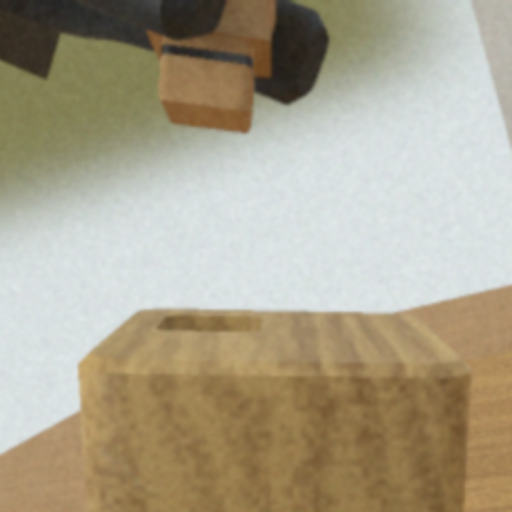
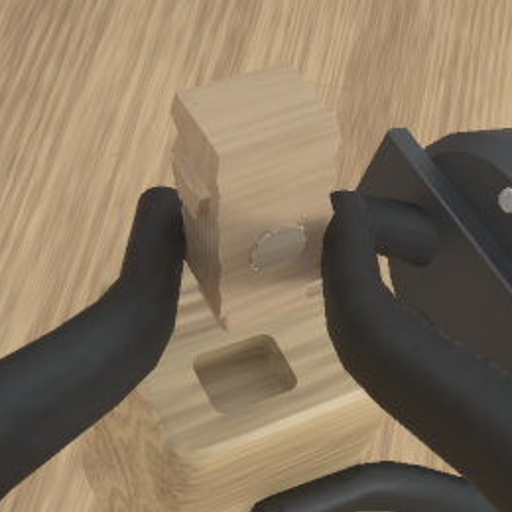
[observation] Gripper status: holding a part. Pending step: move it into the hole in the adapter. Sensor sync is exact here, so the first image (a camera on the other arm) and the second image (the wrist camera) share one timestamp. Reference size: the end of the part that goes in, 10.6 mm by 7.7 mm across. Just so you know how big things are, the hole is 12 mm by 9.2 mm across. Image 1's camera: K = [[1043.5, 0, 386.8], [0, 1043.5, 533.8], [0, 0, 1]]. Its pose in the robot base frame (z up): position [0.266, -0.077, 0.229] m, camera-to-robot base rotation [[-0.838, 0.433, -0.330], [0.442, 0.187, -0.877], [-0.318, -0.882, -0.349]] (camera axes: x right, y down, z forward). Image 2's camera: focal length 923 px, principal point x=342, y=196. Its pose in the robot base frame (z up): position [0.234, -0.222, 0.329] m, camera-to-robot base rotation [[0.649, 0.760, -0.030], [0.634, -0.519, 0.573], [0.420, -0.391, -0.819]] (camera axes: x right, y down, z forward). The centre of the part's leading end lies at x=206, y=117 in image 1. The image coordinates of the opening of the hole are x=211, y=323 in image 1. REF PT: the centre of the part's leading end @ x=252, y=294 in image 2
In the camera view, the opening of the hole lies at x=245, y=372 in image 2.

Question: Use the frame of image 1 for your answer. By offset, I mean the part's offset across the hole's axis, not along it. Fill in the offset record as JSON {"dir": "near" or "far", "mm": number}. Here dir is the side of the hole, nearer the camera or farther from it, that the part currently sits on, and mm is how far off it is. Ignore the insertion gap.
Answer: {"dir": "far", "mm": 2.6}

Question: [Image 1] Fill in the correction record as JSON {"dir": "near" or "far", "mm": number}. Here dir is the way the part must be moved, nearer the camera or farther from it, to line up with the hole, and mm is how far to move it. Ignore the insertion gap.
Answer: {"dir": "near", "mm": 2.6}

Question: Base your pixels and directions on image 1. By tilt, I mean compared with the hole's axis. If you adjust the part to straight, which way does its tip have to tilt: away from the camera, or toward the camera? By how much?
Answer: Away from the camera, 8 degrees

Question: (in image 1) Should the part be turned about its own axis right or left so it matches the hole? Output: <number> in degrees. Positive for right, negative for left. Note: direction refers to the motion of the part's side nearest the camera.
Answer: 0

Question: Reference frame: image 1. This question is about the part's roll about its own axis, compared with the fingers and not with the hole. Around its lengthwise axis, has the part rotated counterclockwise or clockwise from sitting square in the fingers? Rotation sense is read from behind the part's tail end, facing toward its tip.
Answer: counterclockwise

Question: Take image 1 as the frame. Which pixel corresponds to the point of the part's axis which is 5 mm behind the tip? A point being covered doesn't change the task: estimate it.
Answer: x=211, y=59

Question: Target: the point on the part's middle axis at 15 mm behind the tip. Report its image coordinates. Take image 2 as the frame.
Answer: x=253, y=204

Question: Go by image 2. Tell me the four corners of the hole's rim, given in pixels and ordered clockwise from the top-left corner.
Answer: x=187, y=358, x=269, y=331, x=301, y=386, x=218, y=417

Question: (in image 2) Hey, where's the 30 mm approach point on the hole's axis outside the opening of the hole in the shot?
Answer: x=293, y=219

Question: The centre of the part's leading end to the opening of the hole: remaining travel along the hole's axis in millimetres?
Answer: 18.0 mm

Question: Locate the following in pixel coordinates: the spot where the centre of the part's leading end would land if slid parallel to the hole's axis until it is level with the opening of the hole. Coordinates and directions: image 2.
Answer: x=227, y=379

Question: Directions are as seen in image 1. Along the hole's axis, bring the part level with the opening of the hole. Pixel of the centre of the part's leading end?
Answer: x=211, y=319
